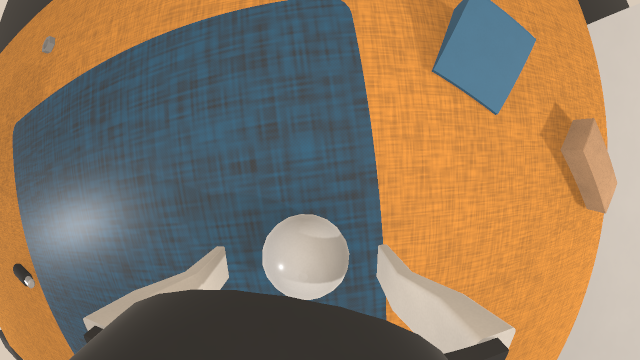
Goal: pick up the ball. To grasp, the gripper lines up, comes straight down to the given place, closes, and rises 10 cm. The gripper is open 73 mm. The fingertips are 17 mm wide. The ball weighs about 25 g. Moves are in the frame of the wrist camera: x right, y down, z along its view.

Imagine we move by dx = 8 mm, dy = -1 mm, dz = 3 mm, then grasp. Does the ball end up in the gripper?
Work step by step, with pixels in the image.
Open fingertips: (243, 259) and (391, 256)
Their height above the table: 26 mm
Way in: clear.
The fingers overlap it by 17 mm from their tips.
Width at the pads: 41 mm
Once gripped, the pads press on it about 10° from head-on.
Weight: about 25 g
Center of mass: (305, 257), 1 mm horizontally from the middle of where it's gripped
The pads can hold that.
Answer: Yes.
